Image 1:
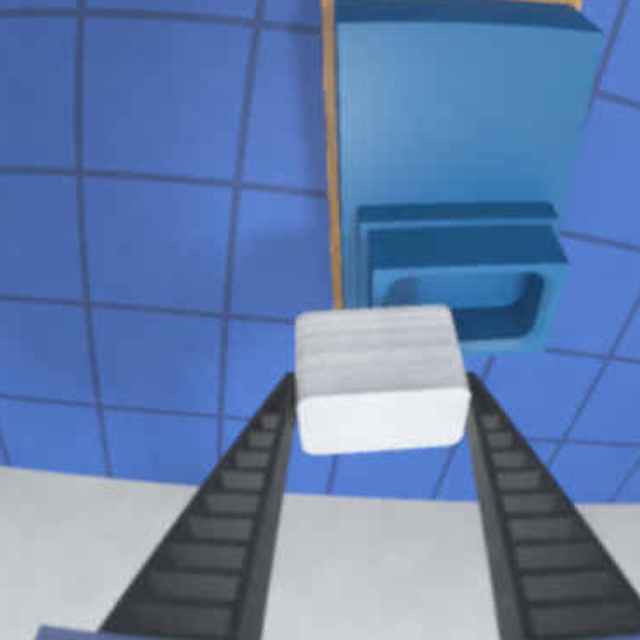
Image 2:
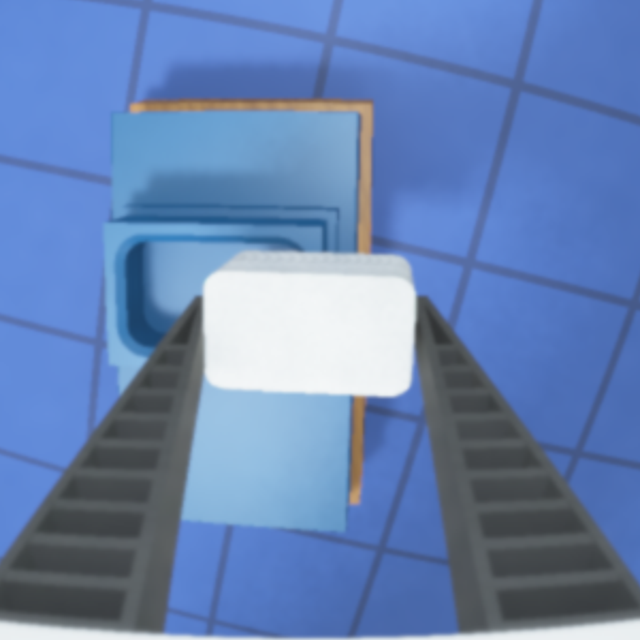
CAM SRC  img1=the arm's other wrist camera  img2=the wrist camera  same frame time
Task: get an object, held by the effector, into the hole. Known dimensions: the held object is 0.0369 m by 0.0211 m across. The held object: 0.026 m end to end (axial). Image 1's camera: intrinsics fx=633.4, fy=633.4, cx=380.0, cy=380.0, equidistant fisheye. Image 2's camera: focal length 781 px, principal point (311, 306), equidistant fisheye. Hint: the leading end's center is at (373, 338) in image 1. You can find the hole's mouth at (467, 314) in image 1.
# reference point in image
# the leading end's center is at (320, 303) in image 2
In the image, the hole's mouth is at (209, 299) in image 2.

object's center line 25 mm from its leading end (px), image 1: (383, 421)
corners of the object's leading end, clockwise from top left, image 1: (294, 312), (451, 303), (443, 362), (301, 371)
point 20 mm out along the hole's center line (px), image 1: (483, 374)
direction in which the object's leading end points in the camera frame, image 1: [-0.10, -0.77, 0.63]
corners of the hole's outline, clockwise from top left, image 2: (121, 242), (301, 246), (300, 356), (125, 348)
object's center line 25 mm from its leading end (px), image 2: (307, 333)
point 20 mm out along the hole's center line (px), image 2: (186, 320)
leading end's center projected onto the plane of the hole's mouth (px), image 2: (322, 298)
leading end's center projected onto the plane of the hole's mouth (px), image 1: (371, 323)
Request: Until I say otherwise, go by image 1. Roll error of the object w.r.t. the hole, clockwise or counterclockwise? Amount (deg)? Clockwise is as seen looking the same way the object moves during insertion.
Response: 0°
